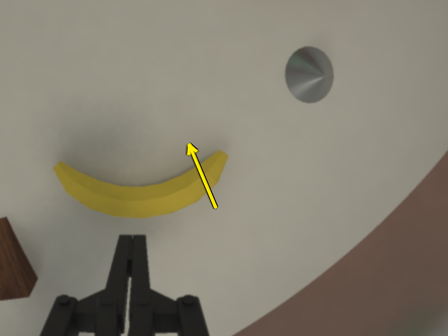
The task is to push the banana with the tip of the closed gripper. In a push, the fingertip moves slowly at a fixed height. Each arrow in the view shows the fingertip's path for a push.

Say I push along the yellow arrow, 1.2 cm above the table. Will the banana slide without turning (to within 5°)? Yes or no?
No
